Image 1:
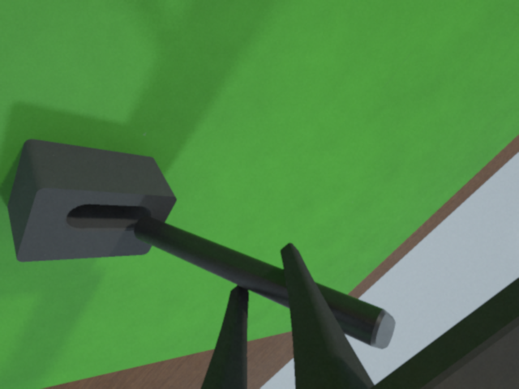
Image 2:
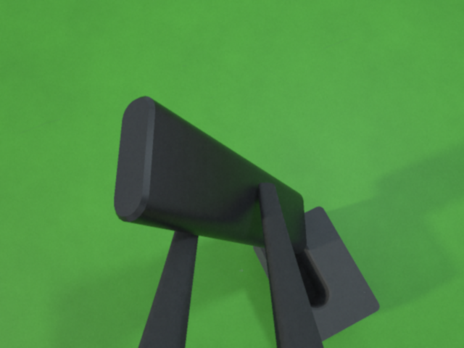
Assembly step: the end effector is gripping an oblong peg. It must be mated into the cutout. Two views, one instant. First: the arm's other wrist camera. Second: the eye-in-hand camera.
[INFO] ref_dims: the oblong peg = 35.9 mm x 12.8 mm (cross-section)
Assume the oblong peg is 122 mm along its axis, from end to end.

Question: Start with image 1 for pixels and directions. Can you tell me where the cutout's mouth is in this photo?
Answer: (110, 218)

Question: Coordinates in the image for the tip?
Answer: (158, 234)

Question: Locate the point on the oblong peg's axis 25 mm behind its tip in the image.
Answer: (191, 248)

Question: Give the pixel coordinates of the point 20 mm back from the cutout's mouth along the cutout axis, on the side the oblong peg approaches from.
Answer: (123, 249)

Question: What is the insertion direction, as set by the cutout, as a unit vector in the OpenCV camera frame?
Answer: [-0.50, -0.67, 0.54]

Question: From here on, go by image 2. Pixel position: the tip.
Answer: (295, 222)

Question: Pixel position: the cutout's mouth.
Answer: (305, 273)

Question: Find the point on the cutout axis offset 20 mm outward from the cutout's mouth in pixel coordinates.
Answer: (313, 271)

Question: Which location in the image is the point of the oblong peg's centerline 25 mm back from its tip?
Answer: (277, 214)

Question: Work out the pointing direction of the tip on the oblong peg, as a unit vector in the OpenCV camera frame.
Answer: [0.52, 0.25, 0.82]

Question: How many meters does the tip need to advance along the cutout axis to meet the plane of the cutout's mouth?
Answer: 0.0031 m

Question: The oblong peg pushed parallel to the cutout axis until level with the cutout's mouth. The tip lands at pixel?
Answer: (294, 223)

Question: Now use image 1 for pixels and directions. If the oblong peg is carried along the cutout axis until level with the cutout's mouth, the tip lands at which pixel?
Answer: (156, 230)

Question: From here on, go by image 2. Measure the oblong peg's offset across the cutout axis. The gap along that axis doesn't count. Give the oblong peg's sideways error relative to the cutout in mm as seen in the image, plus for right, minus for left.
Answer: -4.4 mm

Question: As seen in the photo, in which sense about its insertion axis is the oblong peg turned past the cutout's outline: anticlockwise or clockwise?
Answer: clockwise

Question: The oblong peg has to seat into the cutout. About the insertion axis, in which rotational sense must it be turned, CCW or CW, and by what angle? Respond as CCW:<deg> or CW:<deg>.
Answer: CCW:25.5

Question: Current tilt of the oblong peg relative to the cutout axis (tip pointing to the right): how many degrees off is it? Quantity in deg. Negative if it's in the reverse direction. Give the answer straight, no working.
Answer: +31.2

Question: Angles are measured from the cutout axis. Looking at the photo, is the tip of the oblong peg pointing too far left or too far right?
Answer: It's pointing too far right.

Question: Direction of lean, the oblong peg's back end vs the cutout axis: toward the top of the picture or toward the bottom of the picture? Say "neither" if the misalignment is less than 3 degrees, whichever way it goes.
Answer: neither

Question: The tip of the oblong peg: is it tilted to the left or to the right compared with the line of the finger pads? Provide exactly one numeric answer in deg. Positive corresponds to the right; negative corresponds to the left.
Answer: +31.2

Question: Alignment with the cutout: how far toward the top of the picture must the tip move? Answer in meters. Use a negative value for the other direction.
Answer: -0.0281

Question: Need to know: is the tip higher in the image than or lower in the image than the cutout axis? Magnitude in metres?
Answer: 0.0281 m higher

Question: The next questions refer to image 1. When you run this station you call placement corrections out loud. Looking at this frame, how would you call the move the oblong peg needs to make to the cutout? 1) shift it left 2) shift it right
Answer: 1

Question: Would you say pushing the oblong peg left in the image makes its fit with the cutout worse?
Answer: No

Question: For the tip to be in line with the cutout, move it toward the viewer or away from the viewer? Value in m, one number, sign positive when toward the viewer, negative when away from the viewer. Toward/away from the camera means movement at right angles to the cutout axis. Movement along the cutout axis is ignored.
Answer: +0.0224

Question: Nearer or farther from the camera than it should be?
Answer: farther
